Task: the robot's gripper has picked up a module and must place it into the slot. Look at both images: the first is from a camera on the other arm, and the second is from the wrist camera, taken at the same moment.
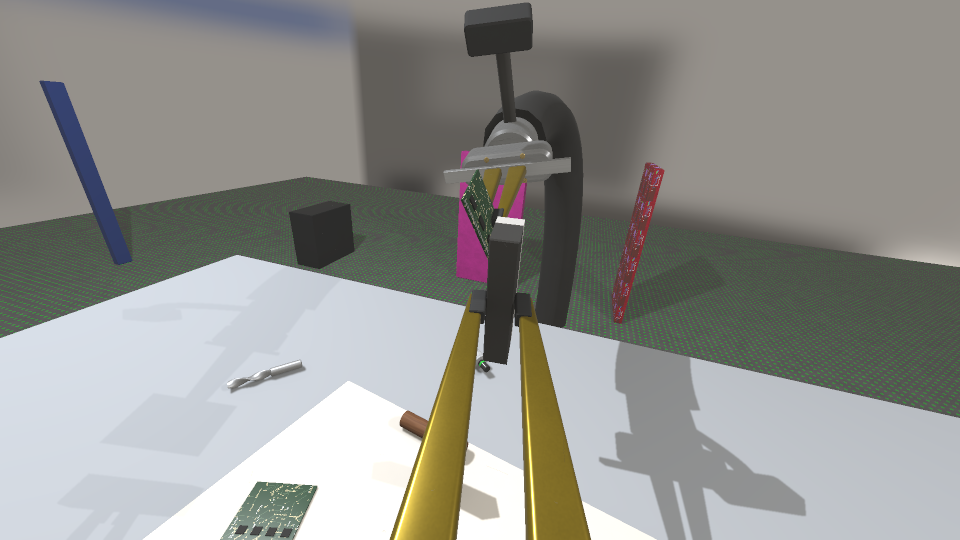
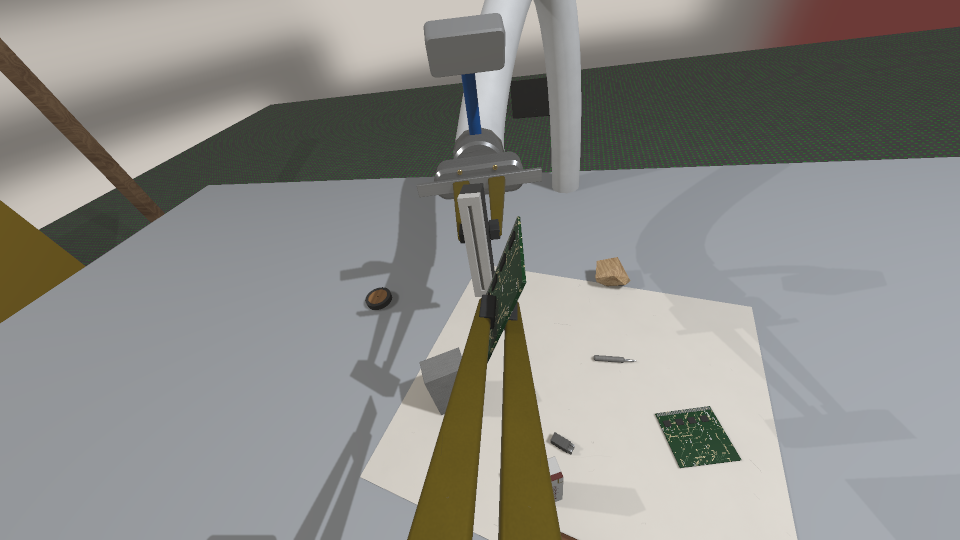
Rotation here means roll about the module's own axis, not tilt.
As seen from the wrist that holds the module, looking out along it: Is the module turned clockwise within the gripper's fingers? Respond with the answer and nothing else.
yes
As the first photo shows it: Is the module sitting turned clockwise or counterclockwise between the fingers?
counterclockwise
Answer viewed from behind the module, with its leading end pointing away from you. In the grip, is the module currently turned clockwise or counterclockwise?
clockwise
